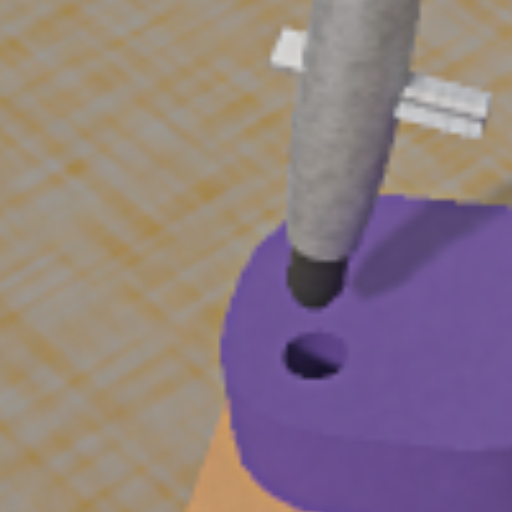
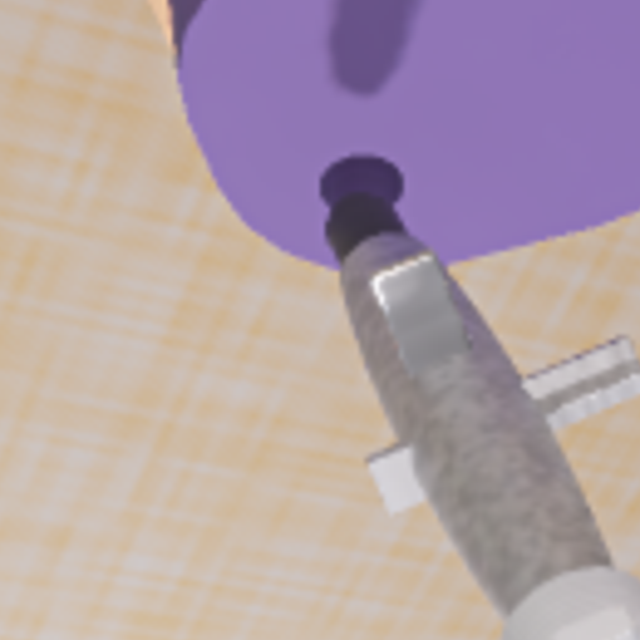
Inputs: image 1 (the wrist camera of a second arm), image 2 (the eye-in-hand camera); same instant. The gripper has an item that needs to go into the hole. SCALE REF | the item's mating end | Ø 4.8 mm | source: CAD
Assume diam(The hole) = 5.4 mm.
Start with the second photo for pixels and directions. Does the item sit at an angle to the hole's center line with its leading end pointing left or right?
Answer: Left
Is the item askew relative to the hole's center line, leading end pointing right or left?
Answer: Left
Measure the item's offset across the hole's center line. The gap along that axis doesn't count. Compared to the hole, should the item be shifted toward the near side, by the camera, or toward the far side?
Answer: Toward the far side, 2.1 mm.
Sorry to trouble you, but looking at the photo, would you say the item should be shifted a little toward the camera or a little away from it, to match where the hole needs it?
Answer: away
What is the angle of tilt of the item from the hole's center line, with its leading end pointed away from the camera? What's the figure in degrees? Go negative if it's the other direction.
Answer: 6
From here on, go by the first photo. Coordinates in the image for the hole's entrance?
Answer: (315, 355)
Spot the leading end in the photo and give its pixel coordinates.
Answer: (312, 295)
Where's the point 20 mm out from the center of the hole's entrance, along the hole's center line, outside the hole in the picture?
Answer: (292, 175)
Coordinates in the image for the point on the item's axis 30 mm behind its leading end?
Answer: (366, 8)
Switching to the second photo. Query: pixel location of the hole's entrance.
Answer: (361, 186)
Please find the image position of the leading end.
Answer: (354, 212)
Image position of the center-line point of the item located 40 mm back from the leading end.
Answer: (573, 620)
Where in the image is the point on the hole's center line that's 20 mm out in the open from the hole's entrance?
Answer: (399, 408)
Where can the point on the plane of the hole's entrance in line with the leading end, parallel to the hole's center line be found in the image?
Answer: (346, 163)
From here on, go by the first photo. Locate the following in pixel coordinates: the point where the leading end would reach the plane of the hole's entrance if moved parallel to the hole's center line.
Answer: (317, 335)
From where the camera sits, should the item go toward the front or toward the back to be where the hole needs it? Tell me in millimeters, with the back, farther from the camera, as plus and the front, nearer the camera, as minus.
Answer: -2.2 mm
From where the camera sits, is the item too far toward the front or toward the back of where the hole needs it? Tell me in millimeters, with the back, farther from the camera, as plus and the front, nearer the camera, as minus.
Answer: +2.2 mm
